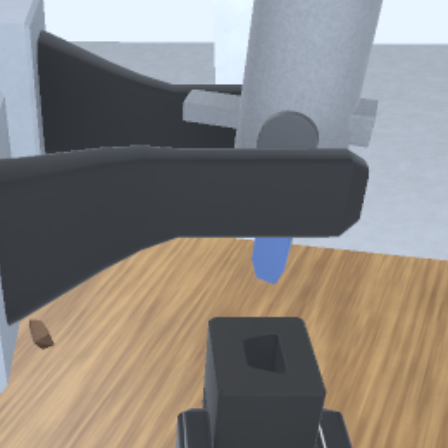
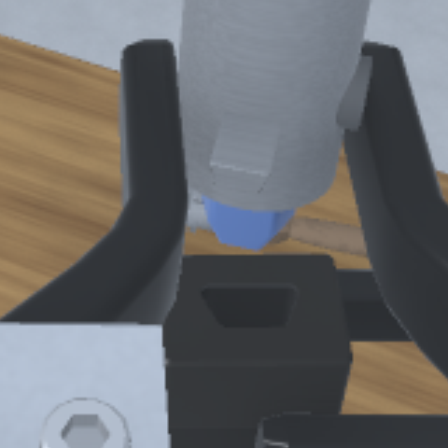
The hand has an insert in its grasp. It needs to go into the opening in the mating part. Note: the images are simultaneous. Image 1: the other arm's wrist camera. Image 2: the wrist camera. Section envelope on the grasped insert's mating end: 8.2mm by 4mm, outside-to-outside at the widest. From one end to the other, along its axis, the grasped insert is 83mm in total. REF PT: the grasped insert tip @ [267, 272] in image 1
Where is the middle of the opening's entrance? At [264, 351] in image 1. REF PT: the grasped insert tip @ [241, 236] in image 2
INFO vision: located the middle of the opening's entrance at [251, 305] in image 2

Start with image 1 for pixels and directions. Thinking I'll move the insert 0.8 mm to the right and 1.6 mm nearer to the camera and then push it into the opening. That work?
No. Tilt the insert's rear end 3° to the left, pivoting on its tip. Roll it 16° anticlockwise, as seen from its rear end. Then make that move, and push it straight in.
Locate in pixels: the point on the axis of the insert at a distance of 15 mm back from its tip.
[290, 148]
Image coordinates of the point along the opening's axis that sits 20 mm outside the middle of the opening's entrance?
[283, 201]
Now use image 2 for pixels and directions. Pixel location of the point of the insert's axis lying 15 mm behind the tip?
[260, 107]
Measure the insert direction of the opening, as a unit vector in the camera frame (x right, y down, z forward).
[0.03, 0.72, 0.69]
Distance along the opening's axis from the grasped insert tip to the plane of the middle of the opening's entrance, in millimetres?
10.4 mm
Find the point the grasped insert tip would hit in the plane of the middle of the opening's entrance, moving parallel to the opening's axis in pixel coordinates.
[233, 309]
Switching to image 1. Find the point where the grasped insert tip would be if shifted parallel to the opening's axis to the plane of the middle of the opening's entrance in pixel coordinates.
[258, 344]
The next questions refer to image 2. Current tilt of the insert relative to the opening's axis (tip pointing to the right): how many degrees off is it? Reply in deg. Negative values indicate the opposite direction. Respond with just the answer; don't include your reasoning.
-1
